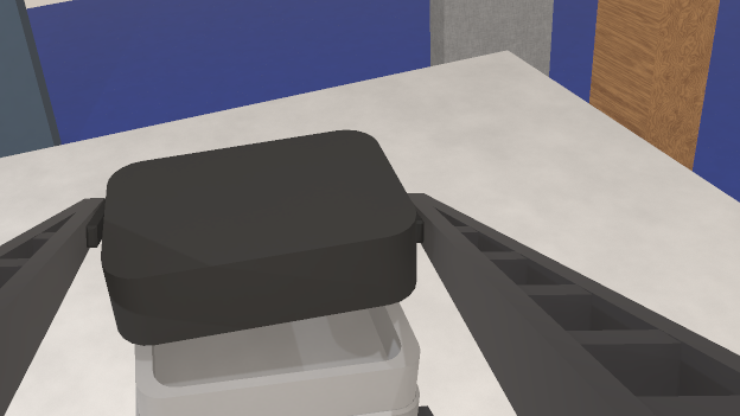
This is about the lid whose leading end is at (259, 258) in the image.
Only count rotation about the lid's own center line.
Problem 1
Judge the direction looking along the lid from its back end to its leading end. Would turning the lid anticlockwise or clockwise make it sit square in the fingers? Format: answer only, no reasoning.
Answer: clockwise
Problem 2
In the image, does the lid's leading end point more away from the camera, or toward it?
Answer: away
